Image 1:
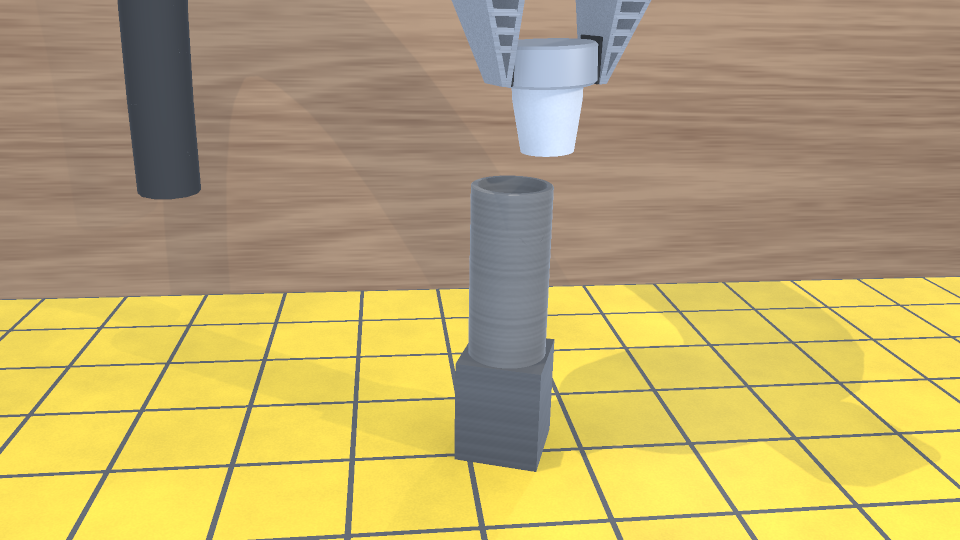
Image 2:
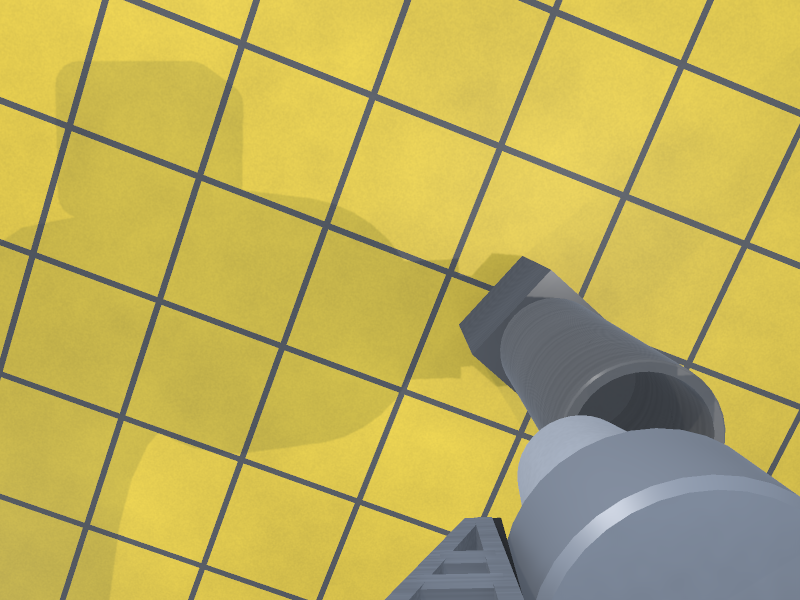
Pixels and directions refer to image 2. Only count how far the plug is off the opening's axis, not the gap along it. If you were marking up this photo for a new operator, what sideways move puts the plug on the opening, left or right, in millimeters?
Right, 14.2 mm
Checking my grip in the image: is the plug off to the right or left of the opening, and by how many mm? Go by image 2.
Left, 14.2 mm
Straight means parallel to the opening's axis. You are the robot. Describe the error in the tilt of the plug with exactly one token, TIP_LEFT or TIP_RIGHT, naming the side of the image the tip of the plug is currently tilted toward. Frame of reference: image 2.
TIP_LEFT
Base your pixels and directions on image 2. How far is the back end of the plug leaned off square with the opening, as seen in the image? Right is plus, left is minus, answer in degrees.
3°
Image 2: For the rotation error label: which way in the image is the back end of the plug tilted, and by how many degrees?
Right, 3°
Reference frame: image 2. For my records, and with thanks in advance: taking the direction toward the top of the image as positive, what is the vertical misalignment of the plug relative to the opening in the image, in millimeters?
-0.8 mm
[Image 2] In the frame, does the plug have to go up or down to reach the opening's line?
It has to go up in the frame.
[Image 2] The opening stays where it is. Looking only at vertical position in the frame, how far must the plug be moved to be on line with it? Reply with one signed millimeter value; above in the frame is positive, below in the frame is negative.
+0.8 mm
